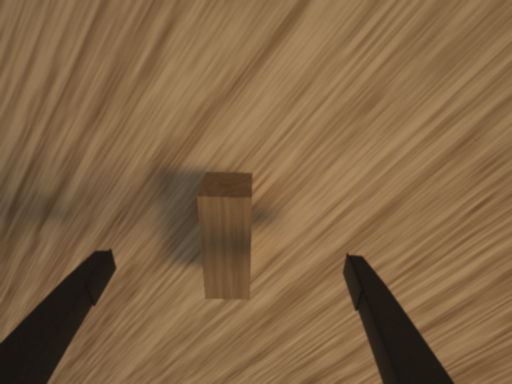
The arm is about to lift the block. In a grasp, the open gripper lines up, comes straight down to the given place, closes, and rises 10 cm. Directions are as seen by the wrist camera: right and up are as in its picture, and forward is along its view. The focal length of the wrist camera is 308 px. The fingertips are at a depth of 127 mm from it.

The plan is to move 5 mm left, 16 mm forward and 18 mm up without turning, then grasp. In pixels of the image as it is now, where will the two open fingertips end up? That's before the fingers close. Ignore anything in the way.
[118, 212] and [323, 216]

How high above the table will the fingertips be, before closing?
7 mm

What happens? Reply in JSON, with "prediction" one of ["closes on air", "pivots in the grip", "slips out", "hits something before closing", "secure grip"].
{"prediction": "secure grip"}

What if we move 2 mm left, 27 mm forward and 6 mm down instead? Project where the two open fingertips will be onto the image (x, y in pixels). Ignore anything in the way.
[135, 259] and [325, 262]
